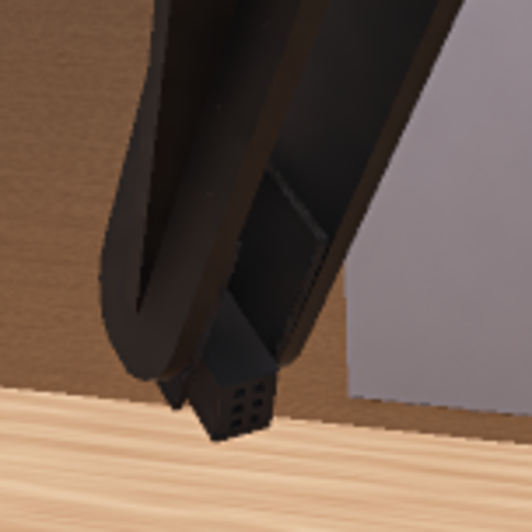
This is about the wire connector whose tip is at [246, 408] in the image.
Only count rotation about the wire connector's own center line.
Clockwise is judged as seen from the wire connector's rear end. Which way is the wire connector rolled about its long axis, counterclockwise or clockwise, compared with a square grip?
clockwise
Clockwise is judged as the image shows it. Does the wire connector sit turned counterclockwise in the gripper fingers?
yes
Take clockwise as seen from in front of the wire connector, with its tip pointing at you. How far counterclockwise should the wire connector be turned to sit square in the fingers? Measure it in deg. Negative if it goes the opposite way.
-13
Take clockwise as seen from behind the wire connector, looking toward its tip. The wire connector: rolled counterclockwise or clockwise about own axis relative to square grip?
clockwise
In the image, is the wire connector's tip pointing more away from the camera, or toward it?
toward
